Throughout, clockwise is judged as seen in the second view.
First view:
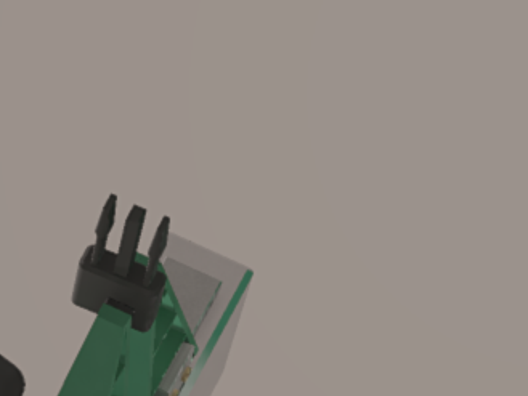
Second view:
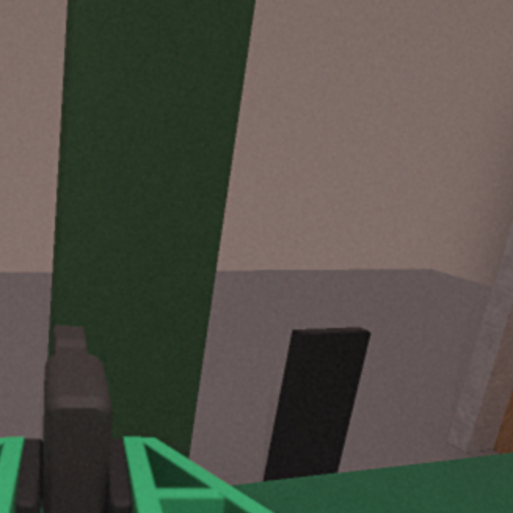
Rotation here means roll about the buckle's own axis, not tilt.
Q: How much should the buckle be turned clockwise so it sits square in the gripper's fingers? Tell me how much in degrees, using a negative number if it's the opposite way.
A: -2
